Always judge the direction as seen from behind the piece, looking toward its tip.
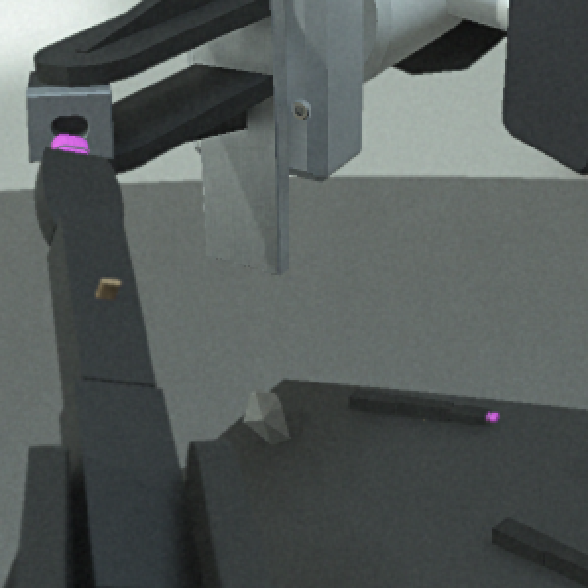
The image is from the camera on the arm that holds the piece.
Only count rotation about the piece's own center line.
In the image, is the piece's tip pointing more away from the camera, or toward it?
Away
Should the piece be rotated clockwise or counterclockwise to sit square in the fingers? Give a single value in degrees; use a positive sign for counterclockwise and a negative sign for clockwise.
+17
